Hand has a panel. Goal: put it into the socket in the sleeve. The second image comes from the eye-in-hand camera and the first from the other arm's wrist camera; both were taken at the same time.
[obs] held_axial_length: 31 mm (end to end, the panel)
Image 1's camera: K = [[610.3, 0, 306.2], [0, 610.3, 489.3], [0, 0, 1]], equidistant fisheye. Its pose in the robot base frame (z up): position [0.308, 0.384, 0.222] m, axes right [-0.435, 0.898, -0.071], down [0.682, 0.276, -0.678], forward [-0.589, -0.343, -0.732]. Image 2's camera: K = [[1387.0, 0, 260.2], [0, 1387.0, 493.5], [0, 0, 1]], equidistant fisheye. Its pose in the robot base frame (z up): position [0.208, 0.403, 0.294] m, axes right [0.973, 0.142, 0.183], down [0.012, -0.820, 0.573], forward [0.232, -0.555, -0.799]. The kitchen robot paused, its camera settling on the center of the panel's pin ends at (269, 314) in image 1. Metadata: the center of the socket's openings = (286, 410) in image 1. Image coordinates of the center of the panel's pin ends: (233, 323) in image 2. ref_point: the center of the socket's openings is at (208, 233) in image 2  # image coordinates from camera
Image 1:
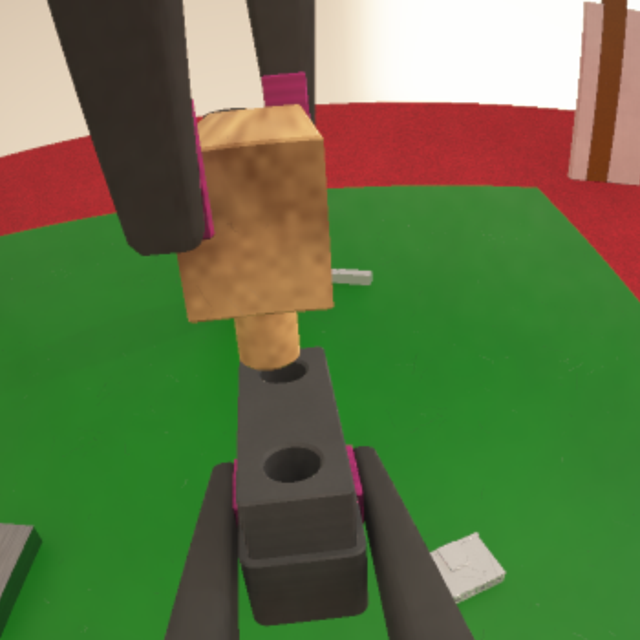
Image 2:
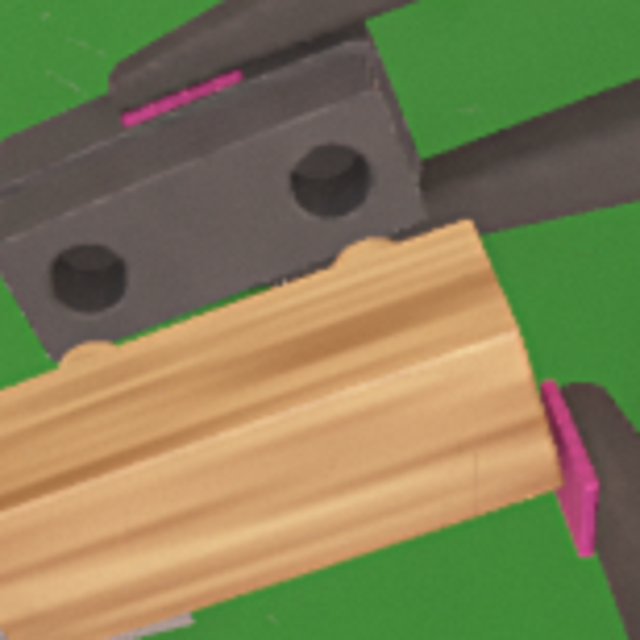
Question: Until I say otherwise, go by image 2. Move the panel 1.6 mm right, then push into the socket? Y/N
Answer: No. That move goes the wrong way. Shift the panel 1.6 mm left. Then push it straight in.
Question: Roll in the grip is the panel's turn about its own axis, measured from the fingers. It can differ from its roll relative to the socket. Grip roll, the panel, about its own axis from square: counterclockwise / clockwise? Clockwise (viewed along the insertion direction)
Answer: counterclockwise
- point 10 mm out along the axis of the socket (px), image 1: (280, 361)
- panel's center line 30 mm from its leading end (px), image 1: (249, 126)
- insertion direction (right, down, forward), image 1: [0.09, 0.76, 0.65]
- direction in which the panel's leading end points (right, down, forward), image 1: [0.07, 0.76, 0.64]
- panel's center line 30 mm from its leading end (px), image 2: (252, 507)
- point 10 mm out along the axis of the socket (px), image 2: (212, 276)
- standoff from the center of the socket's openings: 19.3 mm
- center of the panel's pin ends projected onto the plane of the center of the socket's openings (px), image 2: (222, 233)
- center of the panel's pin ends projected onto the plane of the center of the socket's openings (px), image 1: (283, 415)
